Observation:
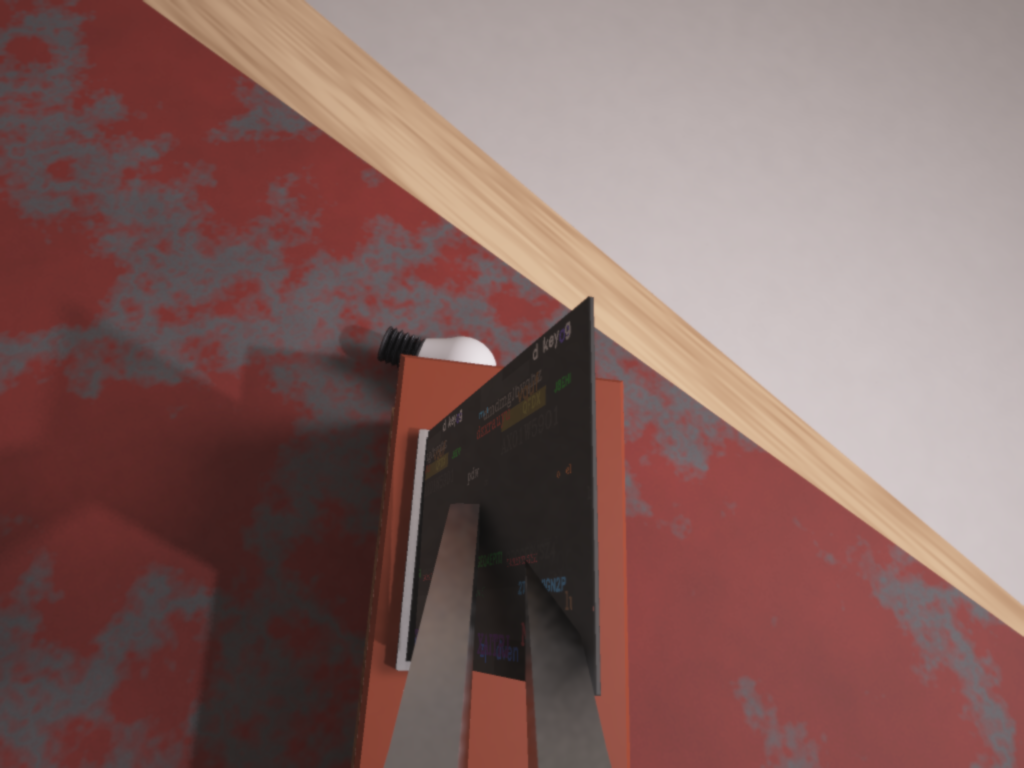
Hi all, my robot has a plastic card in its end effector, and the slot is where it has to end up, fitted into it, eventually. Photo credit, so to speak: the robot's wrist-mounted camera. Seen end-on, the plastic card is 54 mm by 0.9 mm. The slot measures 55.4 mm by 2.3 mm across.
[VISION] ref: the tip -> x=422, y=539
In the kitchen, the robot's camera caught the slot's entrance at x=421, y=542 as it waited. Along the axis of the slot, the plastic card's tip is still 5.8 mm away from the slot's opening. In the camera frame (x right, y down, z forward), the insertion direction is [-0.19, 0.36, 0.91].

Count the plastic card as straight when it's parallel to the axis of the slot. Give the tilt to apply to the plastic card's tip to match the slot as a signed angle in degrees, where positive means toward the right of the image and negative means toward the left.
+11°

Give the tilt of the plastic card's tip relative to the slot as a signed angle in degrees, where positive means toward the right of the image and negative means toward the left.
-11°

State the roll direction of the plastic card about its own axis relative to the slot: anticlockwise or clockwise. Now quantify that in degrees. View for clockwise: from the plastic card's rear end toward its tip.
Anticlockwise, 2°

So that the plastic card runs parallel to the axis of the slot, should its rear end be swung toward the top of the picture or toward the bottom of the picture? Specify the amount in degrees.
Up, 3°

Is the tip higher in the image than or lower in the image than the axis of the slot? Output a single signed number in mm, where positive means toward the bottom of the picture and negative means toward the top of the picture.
0.0

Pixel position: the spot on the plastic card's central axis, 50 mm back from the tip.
x=497, y=512

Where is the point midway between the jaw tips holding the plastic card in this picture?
x=500, y=514

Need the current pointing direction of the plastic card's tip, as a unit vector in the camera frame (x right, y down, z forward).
[-0.38, 0.29, 0.88]

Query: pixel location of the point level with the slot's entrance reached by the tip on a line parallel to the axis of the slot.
x=421, y=542

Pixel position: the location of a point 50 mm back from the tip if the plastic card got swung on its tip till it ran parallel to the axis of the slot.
x=444, y=494

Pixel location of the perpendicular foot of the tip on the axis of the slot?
x=422, y=539
